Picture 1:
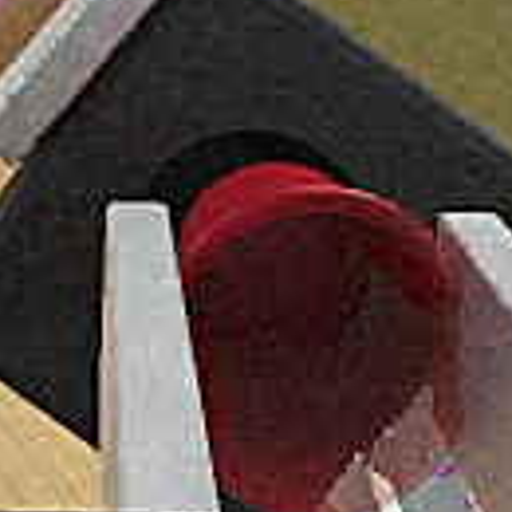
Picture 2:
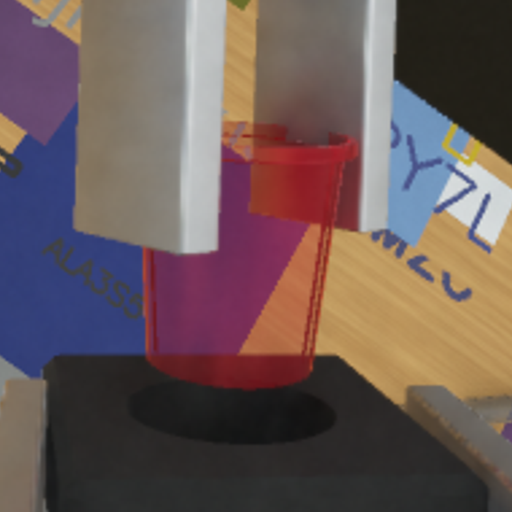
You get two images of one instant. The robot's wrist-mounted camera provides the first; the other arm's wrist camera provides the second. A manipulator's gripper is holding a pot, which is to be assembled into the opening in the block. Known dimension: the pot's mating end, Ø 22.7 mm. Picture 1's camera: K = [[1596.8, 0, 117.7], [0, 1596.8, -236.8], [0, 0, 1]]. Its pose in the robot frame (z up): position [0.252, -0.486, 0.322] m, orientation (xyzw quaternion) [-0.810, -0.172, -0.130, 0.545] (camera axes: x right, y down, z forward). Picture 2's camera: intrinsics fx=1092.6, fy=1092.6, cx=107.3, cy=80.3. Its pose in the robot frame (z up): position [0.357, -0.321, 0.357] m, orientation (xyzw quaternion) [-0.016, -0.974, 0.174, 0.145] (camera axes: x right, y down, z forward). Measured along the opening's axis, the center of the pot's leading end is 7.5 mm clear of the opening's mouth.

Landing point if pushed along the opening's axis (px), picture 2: [226, 413]
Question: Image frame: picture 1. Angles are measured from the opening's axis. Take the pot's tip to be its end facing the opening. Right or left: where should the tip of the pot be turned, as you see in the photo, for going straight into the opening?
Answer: right
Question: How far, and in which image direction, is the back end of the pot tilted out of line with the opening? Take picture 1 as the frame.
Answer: 2° to the right
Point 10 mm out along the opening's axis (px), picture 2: [231, 337]
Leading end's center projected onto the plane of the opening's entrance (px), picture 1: [267, 242]
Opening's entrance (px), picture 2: [230, 408]
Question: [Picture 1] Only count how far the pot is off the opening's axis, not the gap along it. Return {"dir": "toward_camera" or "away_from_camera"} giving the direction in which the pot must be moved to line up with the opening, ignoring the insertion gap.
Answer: {"dir": "away_from_camera"}
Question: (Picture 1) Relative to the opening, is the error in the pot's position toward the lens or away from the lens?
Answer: Toward the lens
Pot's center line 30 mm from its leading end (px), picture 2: [240, 144]
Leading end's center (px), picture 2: [228, 359]
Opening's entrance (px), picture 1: [250, 253]
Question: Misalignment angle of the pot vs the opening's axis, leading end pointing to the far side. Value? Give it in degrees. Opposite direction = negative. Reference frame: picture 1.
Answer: 3
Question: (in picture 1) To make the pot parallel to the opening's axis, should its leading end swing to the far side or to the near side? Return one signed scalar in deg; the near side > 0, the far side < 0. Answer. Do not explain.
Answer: 3
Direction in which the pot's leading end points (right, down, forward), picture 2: [-0.05, 1.00, 0.07]
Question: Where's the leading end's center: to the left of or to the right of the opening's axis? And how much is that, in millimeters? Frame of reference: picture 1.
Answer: Right, 2.4 mm
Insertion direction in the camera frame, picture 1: [-0.02, -0.02, 1.00]
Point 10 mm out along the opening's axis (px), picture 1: [258, 282]
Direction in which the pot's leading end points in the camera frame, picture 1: [-0.04, 0.04, 1.00]
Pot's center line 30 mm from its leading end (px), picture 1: [317, 349]
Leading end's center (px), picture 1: [275, 263]
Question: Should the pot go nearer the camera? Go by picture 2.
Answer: No
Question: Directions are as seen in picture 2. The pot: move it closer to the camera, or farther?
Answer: Farther
